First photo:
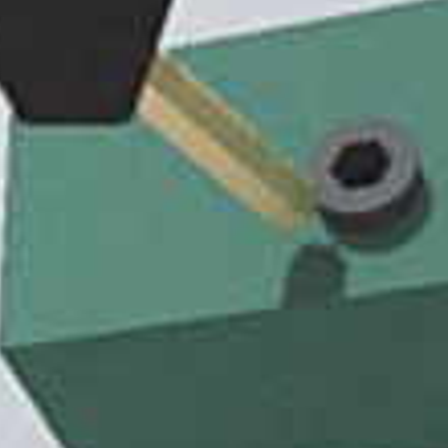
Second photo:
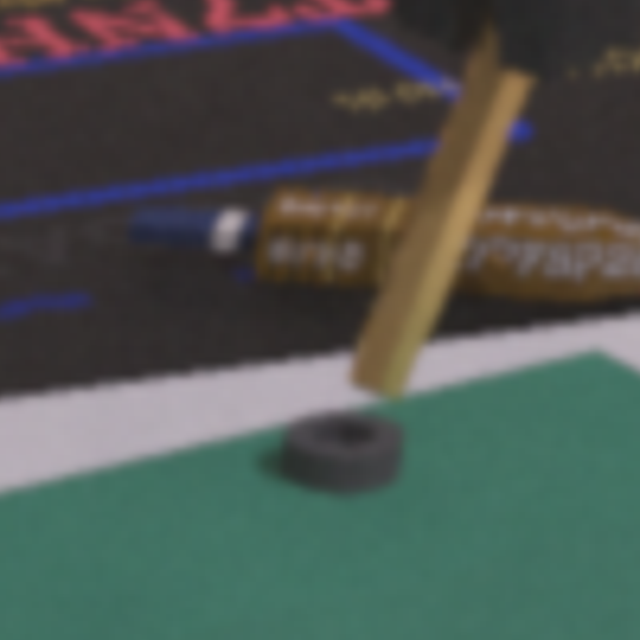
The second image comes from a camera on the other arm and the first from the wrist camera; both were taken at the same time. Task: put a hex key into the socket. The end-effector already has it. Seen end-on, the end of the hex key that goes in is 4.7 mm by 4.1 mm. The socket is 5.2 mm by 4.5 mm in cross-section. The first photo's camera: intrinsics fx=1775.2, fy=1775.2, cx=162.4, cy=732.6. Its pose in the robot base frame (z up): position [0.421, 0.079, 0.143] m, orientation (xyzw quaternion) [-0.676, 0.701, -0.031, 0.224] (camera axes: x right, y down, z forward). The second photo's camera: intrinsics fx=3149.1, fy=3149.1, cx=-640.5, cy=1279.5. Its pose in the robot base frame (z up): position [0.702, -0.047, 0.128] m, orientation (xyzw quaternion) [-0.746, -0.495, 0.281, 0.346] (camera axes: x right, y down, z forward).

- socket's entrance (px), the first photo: (361, 164)
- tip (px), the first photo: (297, 207)
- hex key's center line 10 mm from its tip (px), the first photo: (222, 143)
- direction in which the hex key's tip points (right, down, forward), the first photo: [0.61, 0.24, 0.76]
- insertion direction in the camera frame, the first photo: [0.27, 0.35, 0.90]
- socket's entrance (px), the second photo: (344, 433)
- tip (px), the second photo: (372, 392)
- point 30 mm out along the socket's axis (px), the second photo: (391, 22)
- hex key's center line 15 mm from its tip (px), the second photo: (451, 193)
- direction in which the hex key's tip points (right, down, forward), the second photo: [-0.25, 0.86, 0.43]
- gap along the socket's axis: 0.9 mm
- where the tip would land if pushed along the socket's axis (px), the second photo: (371, 403)
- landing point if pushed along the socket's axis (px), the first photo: (299, 214)
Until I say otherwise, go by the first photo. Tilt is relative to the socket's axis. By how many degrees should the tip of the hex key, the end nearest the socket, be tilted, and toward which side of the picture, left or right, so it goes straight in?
22° to the left
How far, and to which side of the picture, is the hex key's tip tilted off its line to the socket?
22° to the right
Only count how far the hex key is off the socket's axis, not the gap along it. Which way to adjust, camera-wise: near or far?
Far.
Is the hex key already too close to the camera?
Yes
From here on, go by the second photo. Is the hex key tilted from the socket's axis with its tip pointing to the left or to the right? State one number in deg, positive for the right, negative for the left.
-15
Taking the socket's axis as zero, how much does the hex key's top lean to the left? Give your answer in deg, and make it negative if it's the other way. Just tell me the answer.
-15
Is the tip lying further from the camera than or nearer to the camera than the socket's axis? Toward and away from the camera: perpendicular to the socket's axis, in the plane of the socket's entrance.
further
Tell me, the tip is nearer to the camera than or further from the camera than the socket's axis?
further
